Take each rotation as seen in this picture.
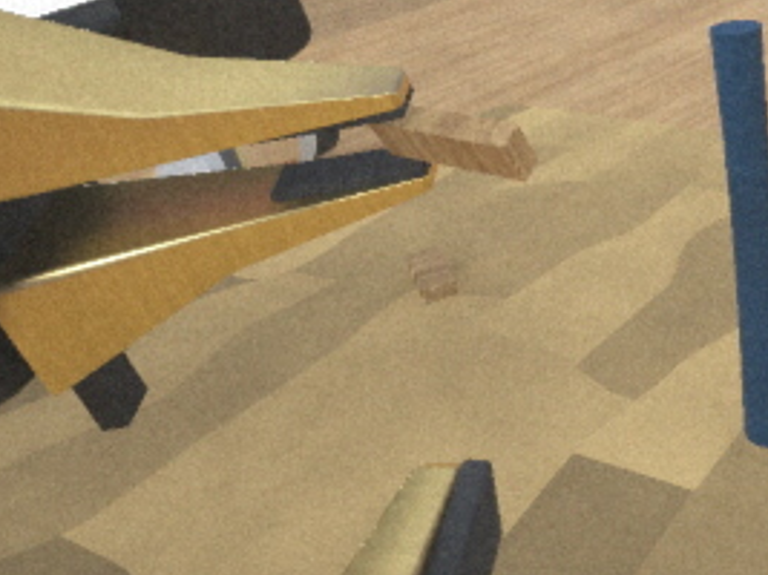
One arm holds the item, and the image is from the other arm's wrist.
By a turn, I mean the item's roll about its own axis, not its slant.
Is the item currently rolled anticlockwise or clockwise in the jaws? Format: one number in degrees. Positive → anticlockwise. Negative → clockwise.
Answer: 16
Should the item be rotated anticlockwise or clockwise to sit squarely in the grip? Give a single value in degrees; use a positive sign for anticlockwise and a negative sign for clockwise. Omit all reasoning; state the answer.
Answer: -16
